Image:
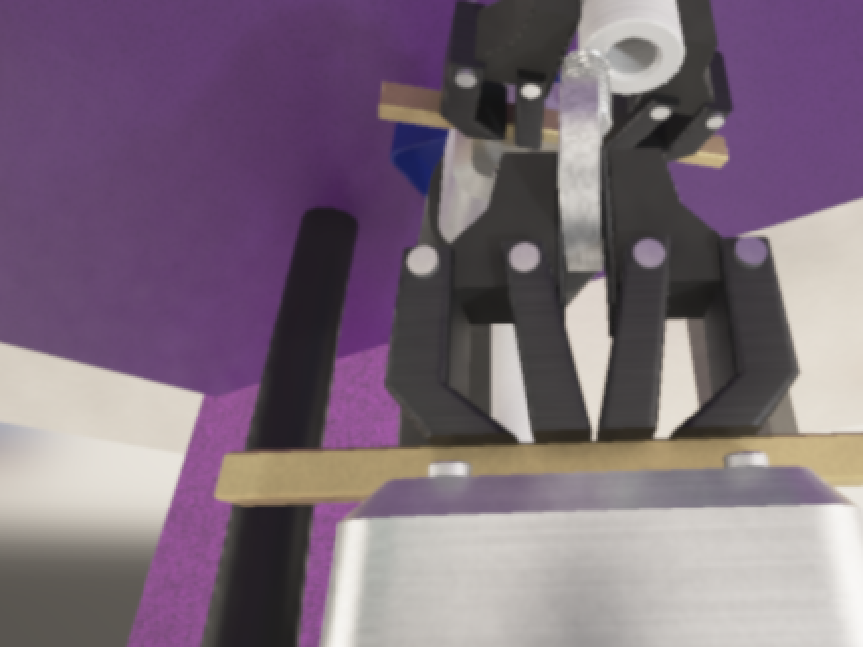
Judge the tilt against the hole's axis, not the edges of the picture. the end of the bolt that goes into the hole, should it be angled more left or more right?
left
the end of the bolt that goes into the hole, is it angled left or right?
right
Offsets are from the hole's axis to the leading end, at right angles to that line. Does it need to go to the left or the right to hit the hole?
right
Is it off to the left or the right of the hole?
left
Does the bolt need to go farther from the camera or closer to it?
Farther from the camera, by 1.3 mm.
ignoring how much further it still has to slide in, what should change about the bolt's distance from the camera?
make it farther
